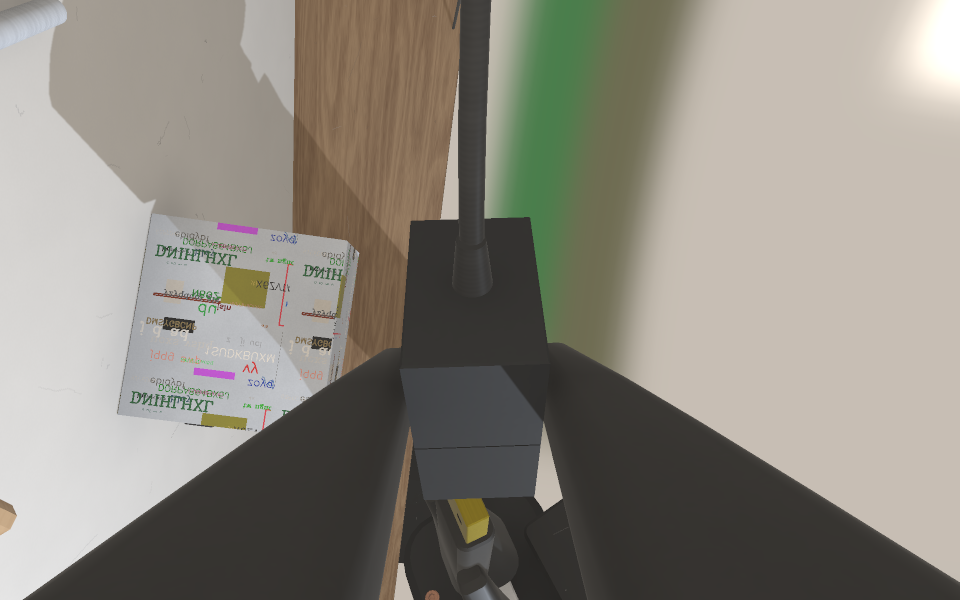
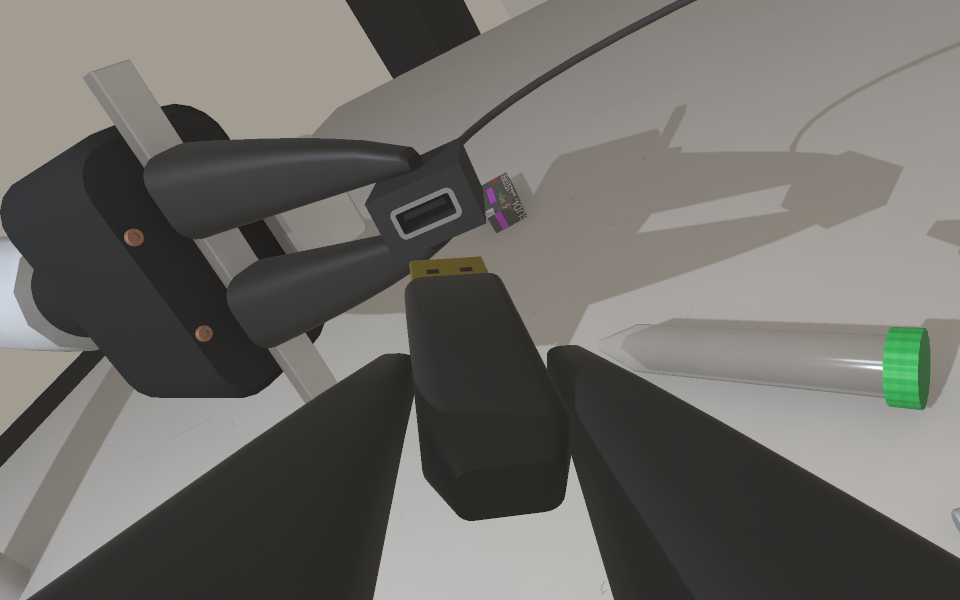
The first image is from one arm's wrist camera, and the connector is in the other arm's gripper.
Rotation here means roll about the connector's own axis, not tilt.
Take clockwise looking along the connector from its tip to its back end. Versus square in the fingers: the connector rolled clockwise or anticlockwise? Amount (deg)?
anticlockwise, 2 degrees

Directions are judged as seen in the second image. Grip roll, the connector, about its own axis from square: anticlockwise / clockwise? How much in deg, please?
clockwise, 2 degrees

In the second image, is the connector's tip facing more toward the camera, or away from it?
away
